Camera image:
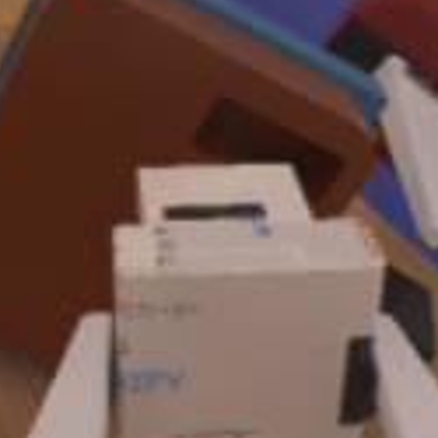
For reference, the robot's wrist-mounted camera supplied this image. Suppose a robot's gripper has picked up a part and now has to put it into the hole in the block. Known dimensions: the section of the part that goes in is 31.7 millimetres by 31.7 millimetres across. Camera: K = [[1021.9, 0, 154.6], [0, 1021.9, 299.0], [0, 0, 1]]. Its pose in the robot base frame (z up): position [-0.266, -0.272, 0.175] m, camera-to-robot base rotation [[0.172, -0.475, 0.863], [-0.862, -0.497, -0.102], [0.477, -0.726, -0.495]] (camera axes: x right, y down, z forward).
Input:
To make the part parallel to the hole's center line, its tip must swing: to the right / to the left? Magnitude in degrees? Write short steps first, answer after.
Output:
Tip at (212, 232)
50 mm back along its center line: (244, 370)
If it were straight, that would be at (225, 377)
The difference has a component of 20.4 px to the right
At about 5.69 px/mm, that's 20.4 / 5.69 = 3.6 mm
Its back end leans asin(3.6 / 50) = 4° that way, so its tip points to the left
=> Right, 4 degrees

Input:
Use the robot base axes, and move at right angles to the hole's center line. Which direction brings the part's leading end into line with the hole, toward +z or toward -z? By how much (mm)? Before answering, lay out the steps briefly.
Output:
Move to the right ≈ 8.9 mm, along [0.16, -0.78, 0.60]
Move away from the viewer ≈ 5.5 mm, along [0.12, -0.59, -0.80]
z: 8.9 × 0.6 + 5.5 × -0.8 = 0.9 mm
=> +z, 0.9 mm

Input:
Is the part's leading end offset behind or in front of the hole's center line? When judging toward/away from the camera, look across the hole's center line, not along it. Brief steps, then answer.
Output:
Tip at (212, 232), hole at (246, 187)
Gap along the axis ≈ 28.4 mm
Pushed straight in, it lands at (206, 172)
Its miss has a component of 20.3 px toward the viewer
Scale that way ≈ 3.69 px/mm
Offset = 20.3 / 3.69 = 5.5 mm
=> In front

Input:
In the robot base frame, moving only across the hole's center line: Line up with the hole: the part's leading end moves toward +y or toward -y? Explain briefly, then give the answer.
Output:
Move to the right ≈ 8.9 mm, along [0.16, -0.78, 0.60]
Move away from the viewer ≈ 5.5 mm, along [0.12, -0.59, -0.80]
y: 8.9 × -0.78 + 5.5 × -0.59 = -10.2 mm
=> -y

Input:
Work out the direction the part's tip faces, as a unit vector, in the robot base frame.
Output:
[0.97, 0.24, -0.06]

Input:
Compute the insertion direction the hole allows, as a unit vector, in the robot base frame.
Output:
[0.98, 0.20, 0.00]

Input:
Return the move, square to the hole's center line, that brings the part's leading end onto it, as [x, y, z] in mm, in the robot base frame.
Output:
[2.0, -10.2, 1.0]

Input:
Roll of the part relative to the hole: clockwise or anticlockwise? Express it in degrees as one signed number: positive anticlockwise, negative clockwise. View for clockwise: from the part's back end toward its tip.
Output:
28

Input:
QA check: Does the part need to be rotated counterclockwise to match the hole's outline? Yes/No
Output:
No
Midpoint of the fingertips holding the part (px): (235, 323)
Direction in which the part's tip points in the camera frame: [-0.07, -0.54, 0.84]
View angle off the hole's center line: 28 degrees
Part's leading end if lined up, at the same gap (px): (255, 248)
